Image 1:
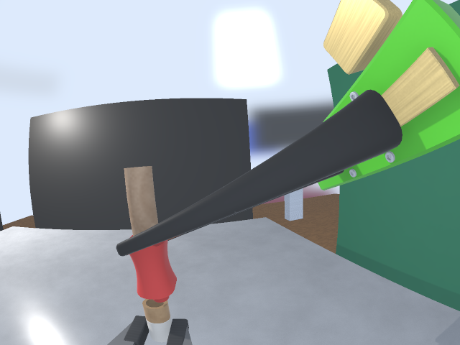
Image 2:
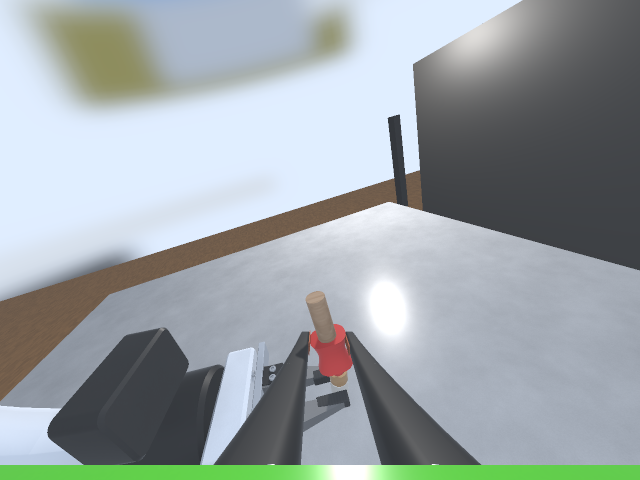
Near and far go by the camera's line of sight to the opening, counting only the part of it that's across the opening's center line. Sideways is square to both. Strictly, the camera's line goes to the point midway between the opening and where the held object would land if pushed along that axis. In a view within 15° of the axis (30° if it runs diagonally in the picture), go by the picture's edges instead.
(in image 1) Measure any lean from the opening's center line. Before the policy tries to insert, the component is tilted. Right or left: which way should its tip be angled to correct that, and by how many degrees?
Left, 5 degrees
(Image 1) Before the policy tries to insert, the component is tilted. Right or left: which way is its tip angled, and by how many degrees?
Right, 5 degrees
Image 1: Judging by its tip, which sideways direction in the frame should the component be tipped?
Left
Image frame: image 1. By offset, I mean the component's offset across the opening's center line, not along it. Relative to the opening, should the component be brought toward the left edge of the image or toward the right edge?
It should be brought toward the left edge.
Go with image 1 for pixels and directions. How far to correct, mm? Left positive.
4 mm
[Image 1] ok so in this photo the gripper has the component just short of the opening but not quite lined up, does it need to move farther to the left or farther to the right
farther to the left
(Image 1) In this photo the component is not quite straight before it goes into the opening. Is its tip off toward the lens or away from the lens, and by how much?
Away from the lens, 6°
